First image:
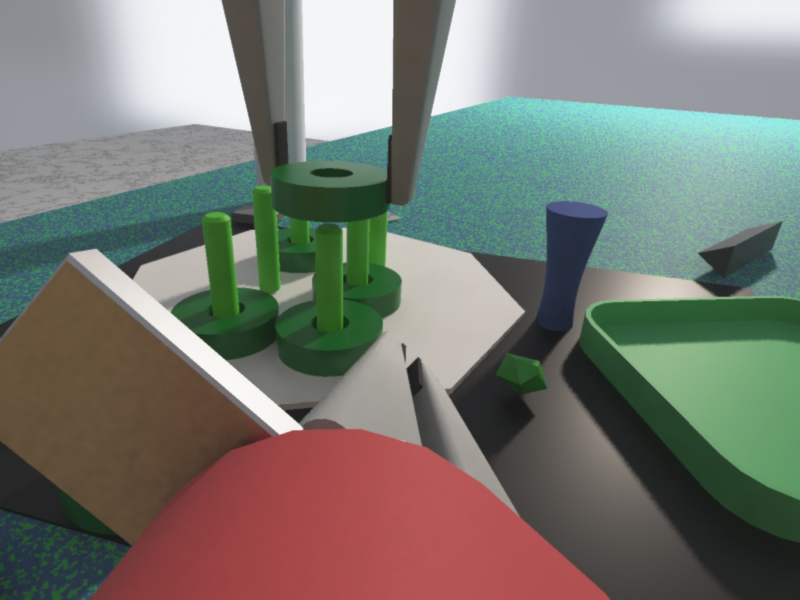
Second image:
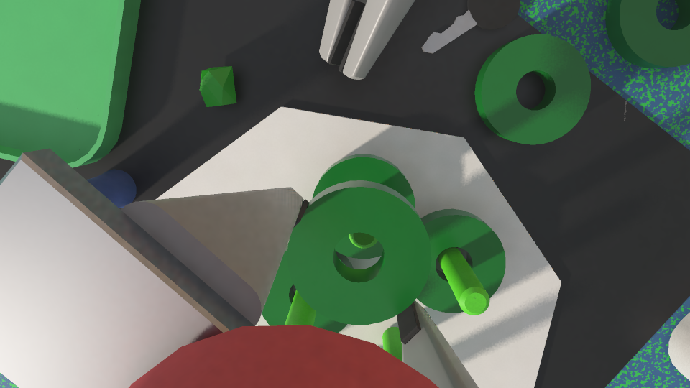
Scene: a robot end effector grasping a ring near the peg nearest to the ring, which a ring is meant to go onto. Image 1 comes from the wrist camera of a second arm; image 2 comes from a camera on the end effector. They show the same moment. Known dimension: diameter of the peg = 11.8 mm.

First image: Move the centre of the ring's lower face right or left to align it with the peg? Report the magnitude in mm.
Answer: 1.3 mm left
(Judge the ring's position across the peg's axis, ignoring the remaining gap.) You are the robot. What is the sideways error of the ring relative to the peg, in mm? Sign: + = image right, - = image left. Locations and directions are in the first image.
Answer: +1.3 mm
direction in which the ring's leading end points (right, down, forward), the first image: [-0.04, 0.90, 0.43]
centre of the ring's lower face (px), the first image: [331, 205]
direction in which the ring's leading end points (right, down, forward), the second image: [0.03, -0.19, 0.98]
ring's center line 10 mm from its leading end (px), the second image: [359, 254]
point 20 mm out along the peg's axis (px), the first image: [328, 178]
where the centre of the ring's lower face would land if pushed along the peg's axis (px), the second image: [359, 239]
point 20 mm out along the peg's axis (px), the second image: [364, 250]
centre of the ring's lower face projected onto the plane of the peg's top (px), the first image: [332, 224]
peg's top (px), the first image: [328, 226]
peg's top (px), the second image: [364, 234]
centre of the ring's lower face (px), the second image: [359, 246]
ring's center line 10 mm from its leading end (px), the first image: [331, 181]
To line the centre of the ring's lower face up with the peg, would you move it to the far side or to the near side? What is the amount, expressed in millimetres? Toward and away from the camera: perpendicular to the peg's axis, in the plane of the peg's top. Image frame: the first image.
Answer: 2.4 mm to the near side
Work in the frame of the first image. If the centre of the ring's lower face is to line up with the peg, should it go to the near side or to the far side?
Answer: near side
